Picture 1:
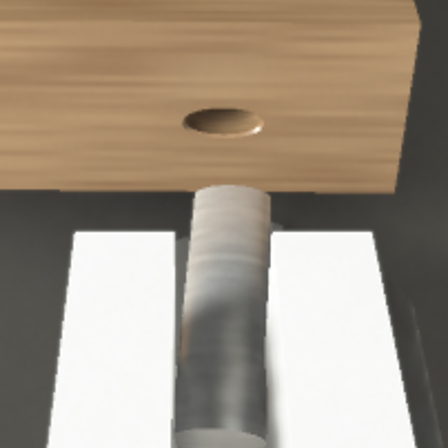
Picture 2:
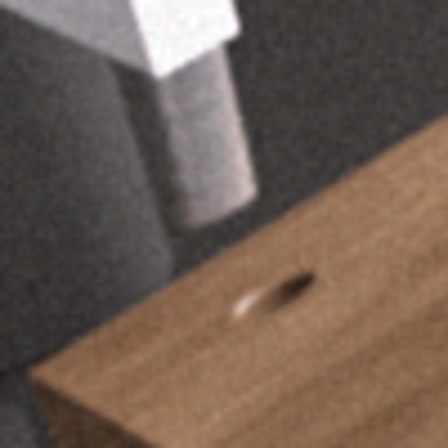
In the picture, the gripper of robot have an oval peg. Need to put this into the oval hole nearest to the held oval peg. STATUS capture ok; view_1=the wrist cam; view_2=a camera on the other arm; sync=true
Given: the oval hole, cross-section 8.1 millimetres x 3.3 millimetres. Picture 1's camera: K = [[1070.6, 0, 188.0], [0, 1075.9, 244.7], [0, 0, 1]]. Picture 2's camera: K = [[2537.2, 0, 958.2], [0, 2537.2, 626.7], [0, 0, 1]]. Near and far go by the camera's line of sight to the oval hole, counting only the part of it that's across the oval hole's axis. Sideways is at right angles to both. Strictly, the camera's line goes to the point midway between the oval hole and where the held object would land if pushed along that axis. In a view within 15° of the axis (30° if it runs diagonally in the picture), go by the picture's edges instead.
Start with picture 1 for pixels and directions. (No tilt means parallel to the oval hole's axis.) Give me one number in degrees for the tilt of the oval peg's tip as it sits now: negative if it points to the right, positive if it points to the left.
-3°

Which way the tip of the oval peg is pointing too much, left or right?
It points too much to the right.

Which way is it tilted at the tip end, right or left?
right

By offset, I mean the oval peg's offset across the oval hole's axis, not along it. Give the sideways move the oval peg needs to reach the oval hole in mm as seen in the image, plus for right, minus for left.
-1 mm

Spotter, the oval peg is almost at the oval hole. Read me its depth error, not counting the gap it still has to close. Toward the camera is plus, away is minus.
-3 mm

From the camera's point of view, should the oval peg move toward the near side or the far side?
Toward the near side.

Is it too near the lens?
No
